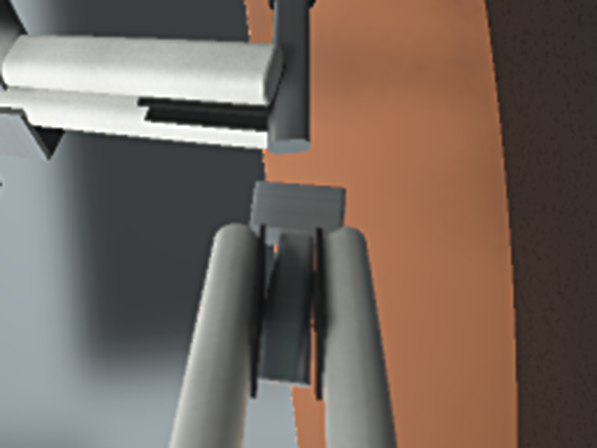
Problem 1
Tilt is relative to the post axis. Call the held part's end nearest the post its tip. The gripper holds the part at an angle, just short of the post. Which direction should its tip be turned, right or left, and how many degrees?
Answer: Left, 5 degrees
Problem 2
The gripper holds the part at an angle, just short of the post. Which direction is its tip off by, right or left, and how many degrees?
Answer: Right, 5 degrees
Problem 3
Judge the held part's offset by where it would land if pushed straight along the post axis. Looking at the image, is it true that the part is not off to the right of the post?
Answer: No
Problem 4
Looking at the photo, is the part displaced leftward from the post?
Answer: No
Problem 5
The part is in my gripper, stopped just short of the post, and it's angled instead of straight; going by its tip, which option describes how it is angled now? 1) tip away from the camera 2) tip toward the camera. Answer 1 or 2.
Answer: 2
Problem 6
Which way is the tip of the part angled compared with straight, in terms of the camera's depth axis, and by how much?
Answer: Toward the camera, 15°
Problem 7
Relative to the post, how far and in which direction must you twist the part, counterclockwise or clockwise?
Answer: Twist it 5° counterclockwise.
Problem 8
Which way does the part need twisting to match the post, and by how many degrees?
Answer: Counterclockwise, 5°
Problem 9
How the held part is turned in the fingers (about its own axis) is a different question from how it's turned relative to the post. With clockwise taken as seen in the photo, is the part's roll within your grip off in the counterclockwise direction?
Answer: Yes
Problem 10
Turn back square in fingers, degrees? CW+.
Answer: +5°
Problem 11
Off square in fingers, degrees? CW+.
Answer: -5°
